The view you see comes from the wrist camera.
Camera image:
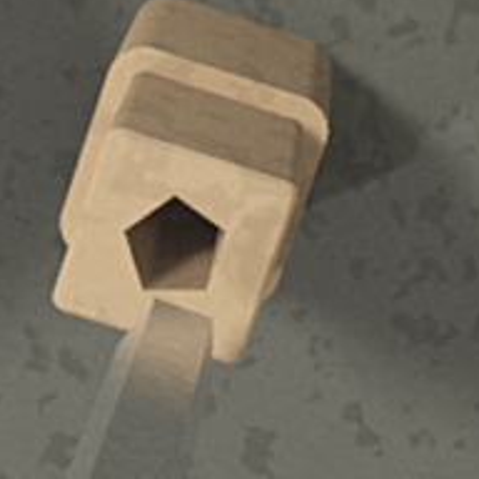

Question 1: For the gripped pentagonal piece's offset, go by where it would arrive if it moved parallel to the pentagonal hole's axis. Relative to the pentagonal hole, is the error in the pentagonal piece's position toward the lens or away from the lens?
Away from the lens

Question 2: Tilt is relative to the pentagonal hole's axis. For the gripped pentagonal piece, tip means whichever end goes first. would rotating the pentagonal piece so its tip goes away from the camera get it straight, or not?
no

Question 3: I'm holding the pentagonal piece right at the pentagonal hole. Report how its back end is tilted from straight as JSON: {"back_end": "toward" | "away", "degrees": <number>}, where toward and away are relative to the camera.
{"back_end": "toward", "degrees": 1.6}

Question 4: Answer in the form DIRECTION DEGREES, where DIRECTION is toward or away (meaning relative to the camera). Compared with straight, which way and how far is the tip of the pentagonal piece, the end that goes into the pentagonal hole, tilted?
away 1.6

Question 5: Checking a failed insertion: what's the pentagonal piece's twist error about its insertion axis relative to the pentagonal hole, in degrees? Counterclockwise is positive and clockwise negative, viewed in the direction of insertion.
16.8°

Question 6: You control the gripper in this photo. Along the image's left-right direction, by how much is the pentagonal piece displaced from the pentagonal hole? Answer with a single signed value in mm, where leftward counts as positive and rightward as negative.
-1.5 mm
